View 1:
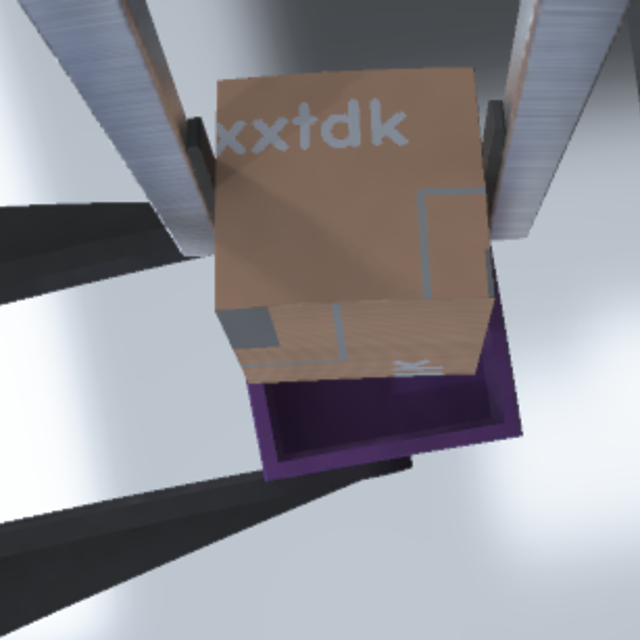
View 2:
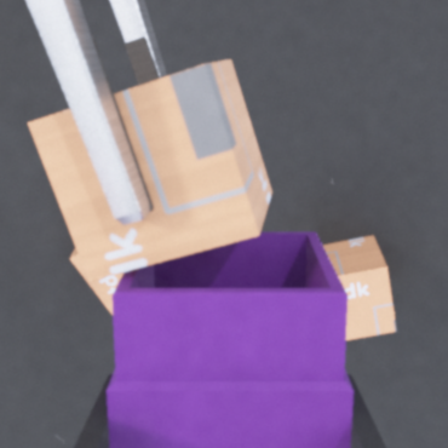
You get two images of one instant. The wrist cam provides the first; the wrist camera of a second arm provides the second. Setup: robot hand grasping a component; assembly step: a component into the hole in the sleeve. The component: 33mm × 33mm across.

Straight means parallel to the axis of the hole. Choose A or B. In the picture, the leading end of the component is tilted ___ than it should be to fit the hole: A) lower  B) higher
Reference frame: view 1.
A
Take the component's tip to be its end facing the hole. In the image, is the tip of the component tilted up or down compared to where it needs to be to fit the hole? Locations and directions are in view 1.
down
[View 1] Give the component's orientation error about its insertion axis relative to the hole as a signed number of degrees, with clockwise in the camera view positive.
8°
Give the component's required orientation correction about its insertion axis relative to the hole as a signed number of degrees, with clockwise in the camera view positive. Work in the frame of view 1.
-8°
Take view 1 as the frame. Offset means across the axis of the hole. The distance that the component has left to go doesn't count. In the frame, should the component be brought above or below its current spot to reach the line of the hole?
Below
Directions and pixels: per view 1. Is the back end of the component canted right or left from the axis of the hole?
left
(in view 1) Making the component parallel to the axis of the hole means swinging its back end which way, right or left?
right
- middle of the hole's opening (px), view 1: [371, 328]
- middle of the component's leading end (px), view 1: [357, 274]
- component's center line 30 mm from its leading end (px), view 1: [349, 181]
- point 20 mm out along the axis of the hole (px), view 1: [374, 322]
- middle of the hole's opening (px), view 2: [230, 257]
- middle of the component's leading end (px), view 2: [189, 232]
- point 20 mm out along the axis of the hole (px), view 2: [230, 162]
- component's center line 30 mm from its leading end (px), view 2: [140, 90]
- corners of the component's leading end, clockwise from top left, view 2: [137, 230], [272, 192], [259, 235], [89, 281]
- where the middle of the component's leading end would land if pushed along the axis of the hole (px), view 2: [190, 258]
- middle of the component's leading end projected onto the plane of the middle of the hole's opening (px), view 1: [357, 277]
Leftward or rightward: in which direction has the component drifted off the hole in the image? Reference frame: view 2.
Leftward
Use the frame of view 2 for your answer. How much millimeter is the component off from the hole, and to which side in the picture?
8 mm to the left
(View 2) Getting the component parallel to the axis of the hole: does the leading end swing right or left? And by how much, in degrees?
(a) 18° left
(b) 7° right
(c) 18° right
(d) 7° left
a
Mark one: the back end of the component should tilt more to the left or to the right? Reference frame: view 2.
right
